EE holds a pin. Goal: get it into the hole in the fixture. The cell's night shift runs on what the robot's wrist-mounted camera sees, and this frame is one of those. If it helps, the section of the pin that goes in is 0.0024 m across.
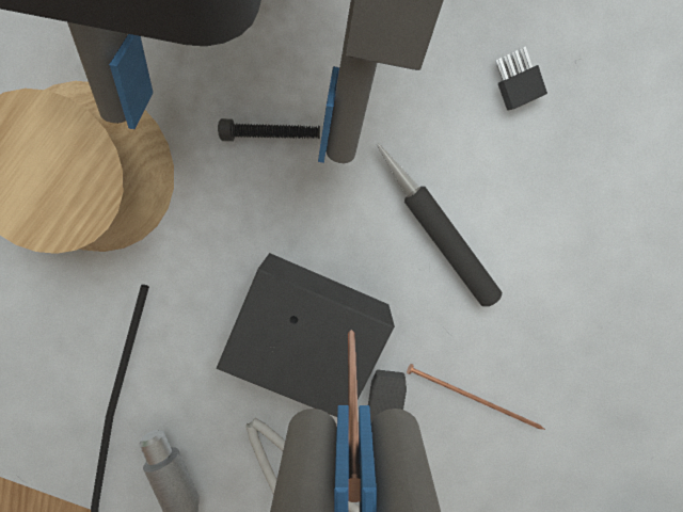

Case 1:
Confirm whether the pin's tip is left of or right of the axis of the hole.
right

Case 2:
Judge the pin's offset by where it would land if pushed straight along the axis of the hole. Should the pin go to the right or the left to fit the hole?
It should go to the left.

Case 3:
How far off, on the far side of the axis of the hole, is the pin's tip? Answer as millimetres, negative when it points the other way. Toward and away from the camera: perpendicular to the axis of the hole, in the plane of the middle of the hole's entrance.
-11.9

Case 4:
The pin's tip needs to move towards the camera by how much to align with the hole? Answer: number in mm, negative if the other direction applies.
-11.9
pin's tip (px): (351, 330)
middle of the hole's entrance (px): (293, 320)
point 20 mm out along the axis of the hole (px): (287, 339)
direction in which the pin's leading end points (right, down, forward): [0.00, -0.23, 0.97]
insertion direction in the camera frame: [0.00, -0.23, 0.97]
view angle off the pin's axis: 22°
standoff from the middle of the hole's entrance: 31.6 mm
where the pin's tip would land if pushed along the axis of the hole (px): (350, 300)
